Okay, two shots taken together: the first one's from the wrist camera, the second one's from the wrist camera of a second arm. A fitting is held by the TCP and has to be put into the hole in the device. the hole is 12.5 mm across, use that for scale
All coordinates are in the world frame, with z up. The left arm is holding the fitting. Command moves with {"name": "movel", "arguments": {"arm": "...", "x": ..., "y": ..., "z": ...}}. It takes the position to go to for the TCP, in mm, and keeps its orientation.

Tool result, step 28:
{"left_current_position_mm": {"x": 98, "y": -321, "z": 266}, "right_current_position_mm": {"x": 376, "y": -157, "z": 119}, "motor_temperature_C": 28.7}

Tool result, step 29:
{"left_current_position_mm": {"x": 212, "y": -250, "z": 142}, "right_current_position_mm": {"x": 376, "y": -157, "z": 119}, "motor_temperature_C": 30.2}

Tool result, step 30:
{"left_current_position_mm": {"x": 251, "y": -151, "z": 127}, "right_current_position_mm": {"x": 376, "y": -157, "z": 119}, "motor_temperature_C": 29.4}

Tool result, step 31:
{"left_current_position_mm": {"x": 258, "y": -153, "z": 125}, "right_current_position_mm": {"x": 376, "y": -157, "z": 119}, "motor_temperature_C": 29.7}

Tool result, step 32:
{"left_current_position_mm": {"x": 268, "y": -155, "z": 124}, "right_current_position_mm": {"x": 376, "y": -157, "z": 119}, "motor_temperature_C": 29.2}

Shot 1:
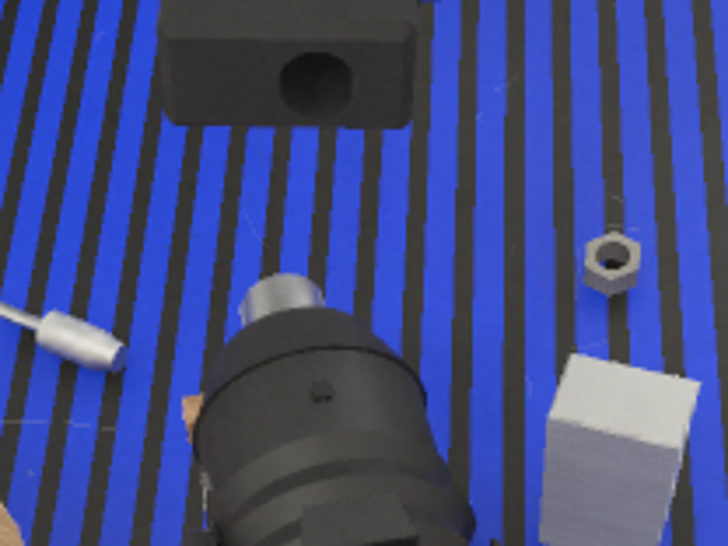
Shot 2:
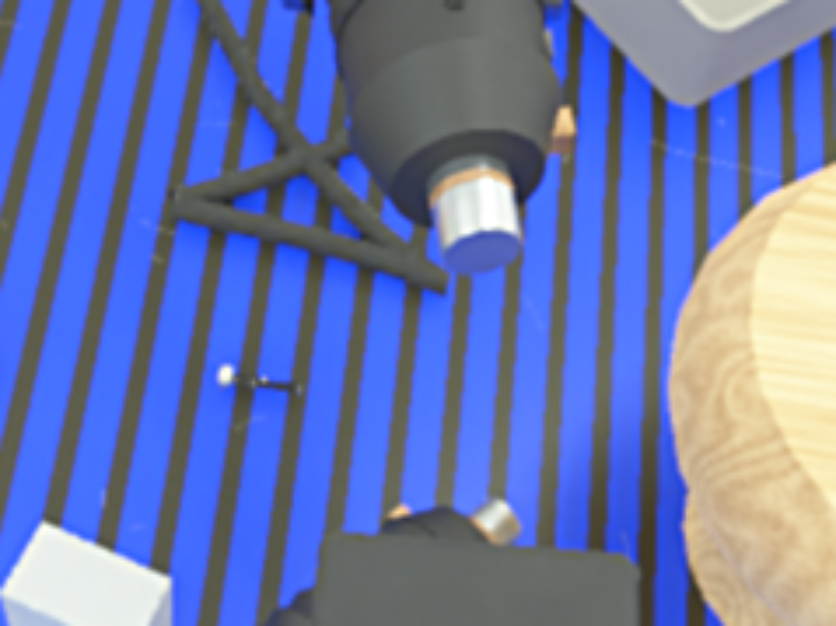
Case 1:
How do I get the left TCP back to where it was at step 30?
{"name": "movel", "arguments": {"arm": "left", "x": 251, "y": -151, "z": 127}}
